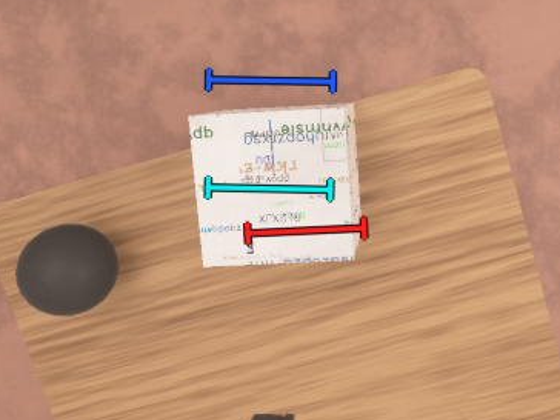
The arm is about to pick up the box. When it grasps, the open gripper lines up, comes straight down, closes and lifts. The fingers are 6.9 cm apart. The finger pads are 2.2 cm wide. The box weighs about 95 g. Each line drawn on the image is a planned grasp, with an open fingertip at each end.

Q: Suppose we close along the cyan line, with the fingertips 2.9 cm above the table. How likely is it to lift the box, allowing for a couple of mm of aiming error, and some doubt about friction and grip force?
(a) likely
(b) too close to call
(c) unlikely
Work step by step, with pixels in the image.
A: Open fingertips: (208, 187) and (330, 189)
Way in: a finger hits the box at (326, 181).
Answer: c
